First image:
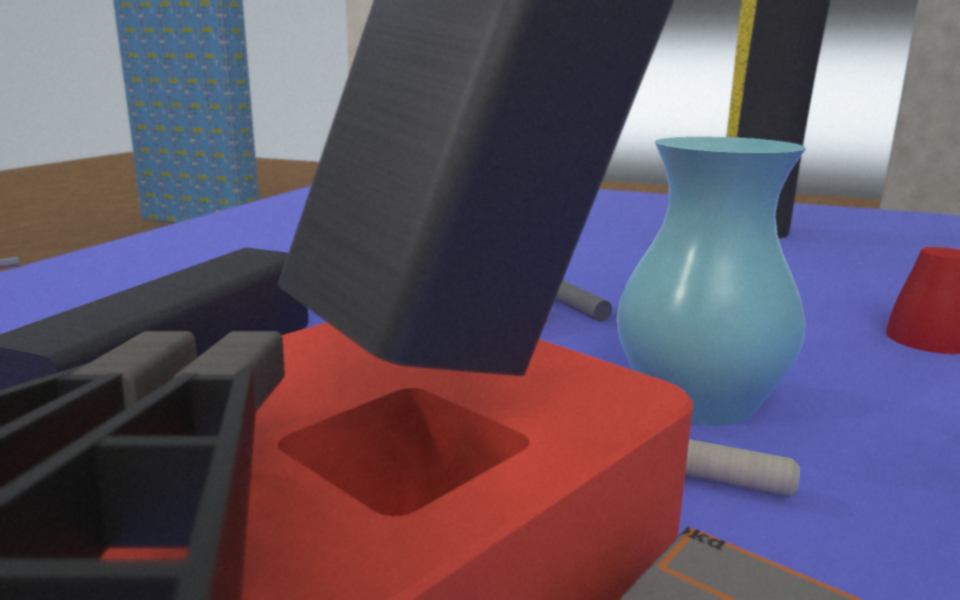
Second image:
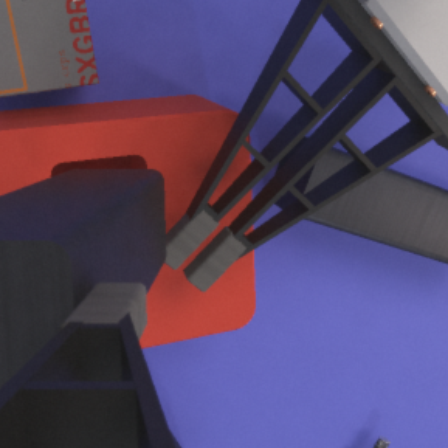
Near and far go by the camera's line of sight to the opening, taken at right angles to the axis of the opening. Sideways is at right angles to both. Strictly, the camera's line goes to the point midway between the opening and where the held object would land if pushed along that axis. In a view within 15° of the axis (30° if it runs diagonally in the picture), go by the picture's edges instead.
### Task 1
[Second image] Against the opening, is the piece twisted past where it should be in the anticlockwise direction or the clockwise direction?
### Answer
clockwise
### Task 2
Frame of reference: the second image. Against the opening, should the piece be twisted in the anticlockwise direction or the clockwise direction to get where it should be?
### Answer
anticlockwise
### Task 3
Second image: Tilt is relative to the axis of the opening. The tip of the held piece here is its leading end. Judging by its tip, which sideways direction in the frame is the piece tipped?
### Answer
Right
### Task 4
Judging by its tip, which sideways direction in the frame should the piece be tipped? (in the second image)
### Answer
Left
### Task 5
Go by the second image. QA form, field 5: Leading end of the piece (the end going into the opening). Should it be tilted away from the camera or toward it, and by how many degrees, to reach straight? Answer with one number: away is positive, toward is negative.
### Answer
-16°
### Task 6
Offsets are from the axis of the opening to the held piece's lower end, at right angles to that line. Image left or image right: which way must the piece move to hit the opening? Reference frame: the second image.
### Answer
Image left
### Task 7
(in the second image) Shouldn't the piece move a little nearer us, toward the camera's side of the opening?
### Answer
No
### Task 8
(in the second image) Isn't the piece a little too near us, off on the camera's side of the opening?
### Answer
Yes
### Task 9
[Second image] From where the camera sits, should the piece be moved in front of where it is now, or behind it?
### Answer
behind
